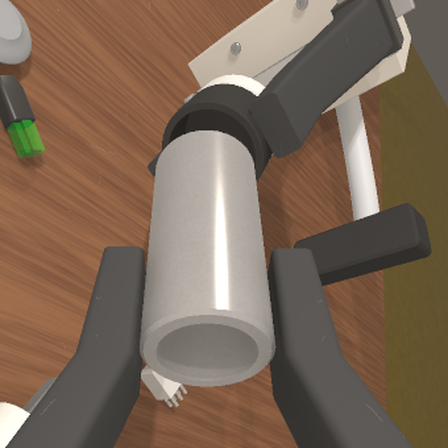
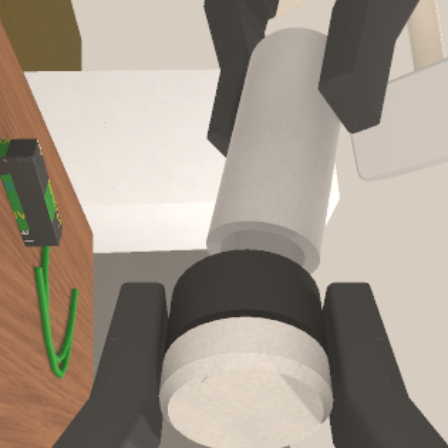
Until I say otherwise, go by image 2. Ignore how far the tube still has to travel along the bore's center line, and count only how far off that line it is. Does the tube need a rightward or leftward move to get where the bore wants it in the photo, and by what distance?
Leftward, 4.0 mm
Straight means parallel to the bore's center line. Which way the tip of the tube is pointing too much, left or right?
It points too much to the left.
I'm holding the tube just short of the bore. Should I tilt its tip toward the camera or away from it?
Toward the camera.
